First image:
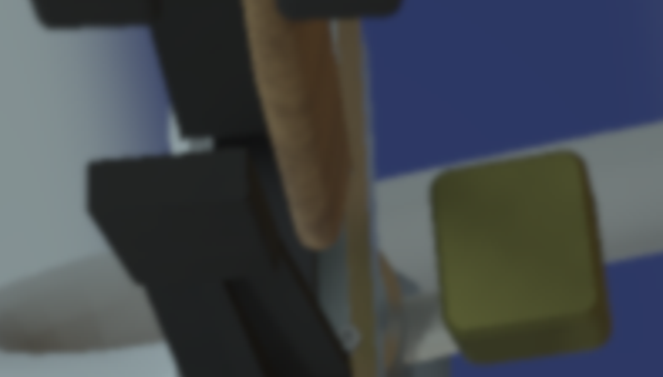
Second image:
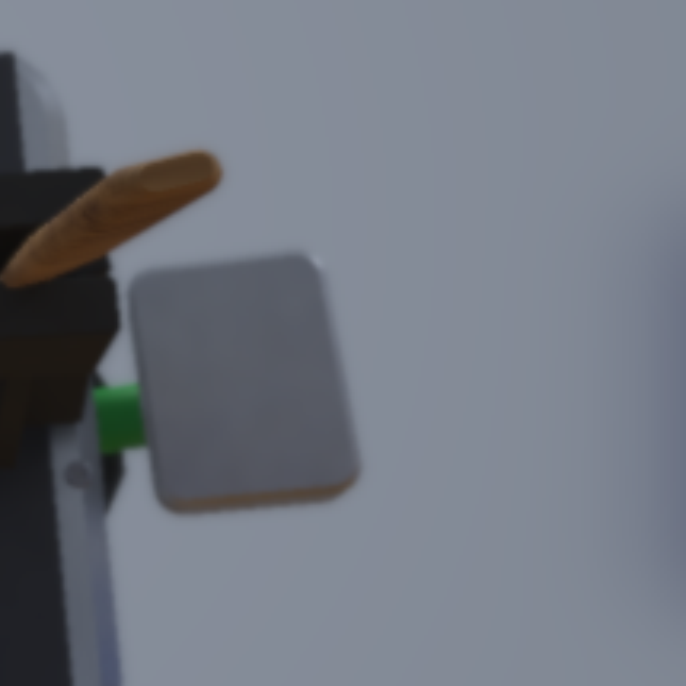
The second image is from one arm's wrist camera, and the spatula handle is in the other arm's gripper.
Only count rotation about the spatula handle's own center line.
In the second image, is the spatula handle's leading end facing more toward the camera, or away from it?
Toward
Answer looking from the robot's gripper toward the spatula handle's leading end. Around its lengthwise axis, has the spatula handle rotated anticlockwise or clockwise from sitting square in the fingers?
Clockwise
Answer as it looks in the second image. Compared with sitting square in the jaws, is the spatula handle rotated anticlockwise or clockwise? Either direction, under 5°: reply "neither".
Anticlockwise
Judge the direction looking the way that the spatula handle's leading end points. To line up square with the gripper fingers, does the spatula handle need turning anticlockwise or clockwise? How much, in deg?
12° anticlockwise
